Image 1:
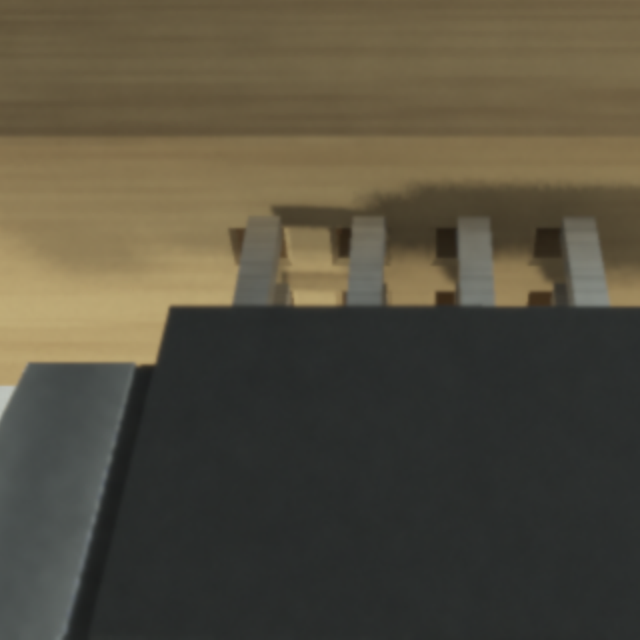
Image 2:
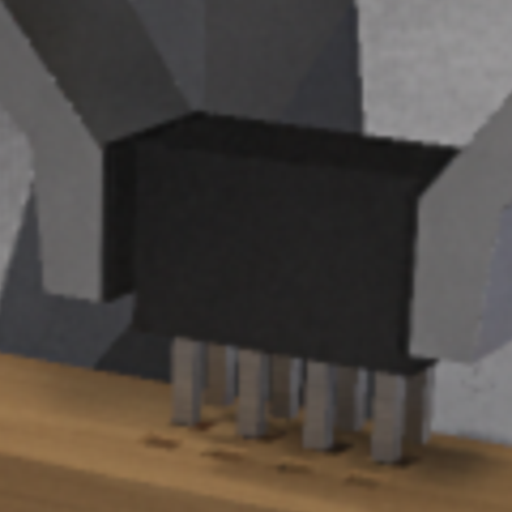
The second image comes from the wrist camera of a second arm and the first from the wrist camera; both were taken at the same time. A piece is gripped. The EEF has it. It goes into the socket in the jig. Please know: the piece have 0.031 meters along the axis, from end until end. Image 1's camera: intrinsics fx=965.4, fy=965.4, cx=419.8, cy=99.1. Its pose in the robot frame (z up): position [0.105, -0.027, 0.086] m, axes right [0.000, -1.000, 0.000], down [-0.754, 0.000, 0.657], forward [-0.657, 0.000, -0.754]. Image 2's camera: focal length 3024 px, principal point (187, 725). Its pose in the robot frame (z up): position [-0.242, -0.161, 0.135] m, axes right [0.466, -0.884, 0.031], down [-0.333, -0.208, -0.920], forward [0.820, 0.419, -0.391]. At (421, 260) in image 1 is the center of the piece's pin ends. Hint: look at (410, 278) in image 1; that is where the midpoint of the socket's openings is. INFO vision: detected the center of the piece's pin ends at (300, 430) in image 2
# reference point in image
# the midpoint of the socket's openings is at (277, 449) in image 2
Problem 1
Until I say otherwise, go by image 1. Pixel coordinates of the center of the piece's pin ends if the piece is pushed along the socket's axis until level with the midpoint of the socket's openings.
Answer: (421, 248)
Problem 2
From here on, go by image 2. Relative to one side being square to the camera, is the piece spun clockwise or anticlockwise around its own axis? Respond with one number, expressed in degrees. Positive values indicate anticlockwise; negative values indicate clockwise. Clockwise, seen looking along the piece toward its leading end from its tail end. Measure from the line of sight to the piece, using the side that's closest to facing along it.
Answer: -25
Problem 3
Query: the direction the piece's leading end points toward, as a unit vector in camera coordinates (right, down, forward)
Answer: [-0.03, 0.92, 0.39]
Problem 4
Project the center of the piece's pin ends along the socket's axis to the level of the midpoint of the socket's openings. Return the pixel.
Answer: (300, 441)
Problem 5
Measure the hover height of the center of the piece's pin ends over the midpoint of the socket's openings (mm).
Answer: 1.3 mm
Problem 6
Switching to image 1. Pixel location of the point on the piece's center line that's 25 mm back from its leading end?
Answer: (420, 585)
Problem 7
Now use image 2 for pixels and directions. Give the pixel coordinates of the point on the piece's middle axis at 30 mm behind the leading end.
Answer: (313, 157)
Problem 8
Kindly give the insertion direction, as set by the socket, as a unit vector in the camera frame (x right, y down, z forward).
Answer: [-0.03, 0.92, 0.39]
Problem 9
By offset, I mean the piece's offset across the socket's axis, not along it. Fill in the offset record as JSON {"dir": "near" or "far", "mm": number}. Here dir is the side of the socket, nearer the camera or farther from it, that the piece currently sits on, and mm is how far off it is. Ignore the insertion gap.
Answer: {"dir": "far", "mm": 3.1}
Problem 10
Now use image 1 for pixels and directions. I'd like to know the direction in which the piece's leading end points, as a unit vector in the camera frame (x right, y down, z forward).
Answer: [0.00, -0.65, 0.76]
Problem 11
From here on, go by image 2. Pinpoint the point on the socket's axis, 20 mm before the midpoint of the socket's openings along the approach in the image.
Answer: (285, 268)
